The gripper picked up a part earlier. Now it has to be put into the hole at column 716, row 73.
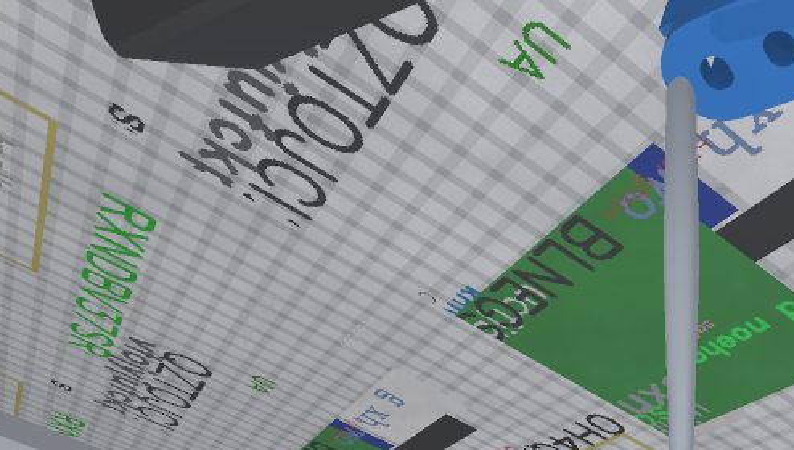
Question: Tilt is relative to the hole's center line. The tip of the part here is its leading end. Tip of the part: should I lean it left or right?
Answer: Right.

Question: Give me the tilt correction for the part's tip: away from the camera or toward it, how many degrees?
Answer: Toward the camera, 5°

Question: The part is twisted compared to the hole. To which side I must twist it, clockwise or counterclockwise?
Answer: Counterclockwise

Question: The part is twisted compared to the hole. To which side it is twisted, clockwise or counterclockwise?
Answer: Clockwise

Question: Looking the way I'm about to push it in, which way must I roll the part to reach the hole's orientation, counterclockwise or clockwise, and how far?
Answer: Counterclockwise, 13°.

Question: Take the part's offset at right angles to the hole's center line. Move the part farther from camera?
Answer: Yes

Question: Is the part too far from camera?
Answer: No

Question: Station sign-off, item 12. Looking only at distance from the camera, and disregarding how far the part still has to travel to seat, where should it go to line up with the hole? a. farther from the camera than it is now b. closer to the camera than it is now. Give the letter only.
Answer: a

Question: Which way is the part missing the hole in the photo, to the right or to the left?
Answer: It's missing it to the left.

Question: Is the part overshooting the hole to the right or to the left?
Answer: left
